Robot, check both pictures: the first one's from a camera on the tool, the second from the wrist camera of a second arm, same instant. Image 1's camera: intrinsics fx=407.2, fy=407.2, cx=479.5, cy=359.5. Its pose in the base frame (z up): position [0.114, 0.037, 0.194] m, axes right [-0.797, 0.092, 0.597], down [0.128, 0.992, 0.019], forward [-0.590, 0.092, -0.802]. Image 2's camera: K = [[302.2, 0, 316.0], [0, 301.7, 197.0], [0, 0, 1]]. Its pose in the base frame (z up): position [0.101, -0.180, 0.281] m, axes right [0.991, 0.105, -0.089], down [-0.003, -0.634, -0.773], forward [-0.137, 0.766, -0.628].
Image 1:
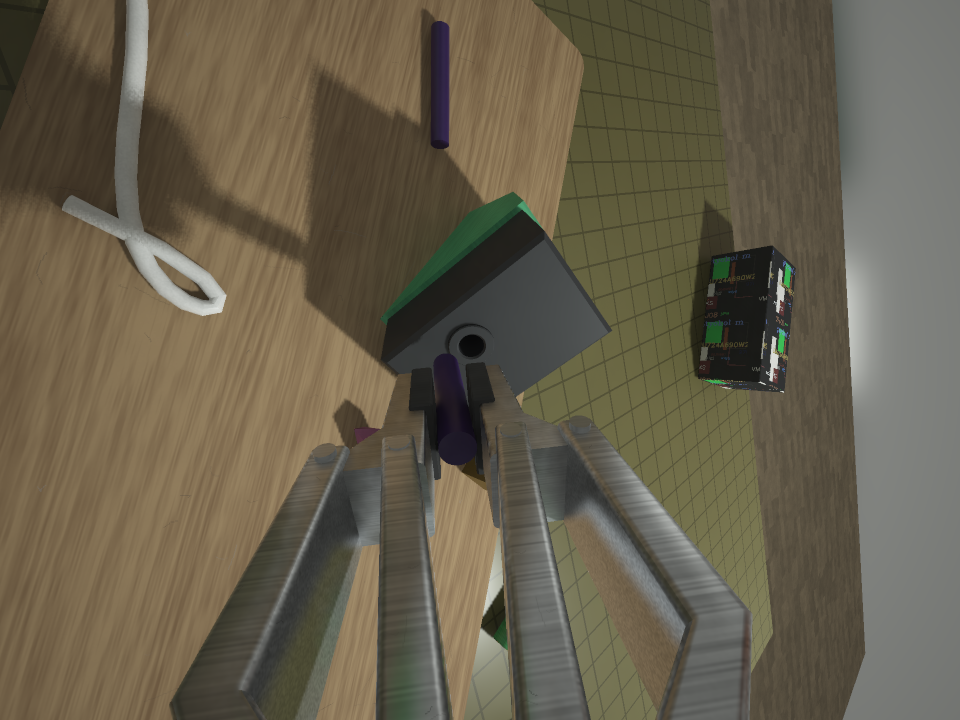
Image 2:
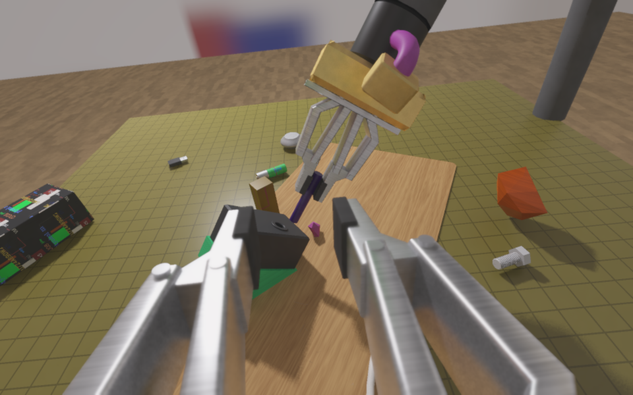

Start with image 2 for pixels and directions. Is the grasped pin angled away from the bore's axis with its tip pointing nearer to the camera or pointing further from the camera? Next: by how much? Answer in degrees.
further, 11°
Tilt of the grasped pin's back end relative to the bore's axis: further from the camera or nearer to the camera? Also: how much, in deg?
nearer, 11°
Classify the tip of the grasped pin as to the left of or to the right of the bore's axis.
right
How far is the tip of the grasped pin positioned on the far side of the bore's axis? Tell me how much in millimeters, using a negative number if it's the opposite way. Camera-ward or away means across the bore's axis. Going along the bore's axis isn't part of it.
3.0
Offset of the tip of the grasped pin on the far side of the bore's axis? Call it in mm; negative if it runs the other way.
3.0
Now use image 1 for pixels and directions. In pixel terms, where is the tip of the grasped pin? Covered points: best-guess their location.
[445, 365]
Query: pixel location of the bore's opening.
[471, 346]
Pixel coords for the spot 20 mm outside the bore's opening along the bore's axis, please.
[476, 372]
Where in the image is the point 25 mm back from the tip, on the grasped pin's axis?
[449, 390]
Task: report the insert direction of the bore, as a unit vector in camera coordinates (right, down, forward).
[-0.12, -0.51, 0.85]
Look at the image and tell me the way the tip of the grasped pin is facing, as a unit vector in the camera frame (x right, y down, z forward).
[-0.13, -0.33, 0.93]
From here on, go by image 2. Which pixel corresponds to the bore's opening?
[280, 225]
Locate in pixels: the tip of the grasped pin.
[293, 220]
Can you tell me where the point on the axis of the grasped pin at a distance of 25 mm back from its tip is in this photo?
[303, 202]
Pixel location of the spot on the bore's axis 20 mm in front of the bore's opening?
[287, 209]
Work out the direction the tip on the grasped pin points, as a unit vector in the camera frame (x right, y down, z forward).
[-0.44, 0.81, 0.39]
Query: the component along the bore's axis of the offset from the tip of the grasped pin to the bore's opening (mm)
10.6 mm
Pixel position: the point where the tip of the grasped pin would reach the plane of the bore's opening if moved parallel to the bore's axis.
[289, 228]
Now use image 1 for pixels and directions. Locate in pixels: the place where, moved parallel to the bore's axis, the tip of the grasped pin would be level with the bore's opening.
[444, 351]
